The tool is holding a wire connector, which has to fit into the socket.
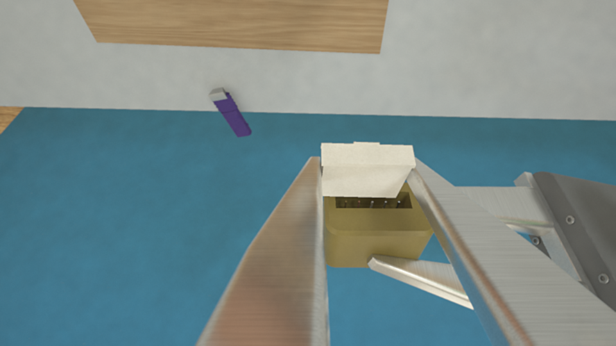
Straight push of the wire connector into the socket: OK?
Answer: No. Tilt the wire connector's rear end 3.8° to the left and 7.0° further from the camera, pivoting on its leading end. Move the wire connector 8 mm to the right. Then push it straight in.
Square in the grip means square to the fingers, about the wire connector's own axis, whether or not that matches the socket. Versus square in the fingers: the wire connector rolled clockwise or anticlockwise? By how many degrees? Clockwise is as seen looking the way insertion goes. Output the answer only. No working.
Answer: clockwise, 0.4°
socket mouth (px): [373, 199]
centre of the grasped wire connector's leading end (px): [356, 188]
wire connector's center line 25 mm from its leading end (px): [367, 156]
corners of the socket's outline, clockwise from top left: [334, 191], [408, 191], [412, 208], [335, 208]
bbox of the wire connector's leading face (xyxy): [319, 179, 395, 198]
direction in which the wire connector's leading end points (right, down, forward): [-0.03, 0.53, 0.85]
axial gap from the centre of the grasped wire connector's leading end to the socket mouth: 6 mm
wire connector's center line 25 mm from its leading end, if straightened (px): [364, 149]
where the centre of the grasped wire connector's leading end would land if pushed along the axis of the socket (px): [355, 196]
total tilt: 8.0°
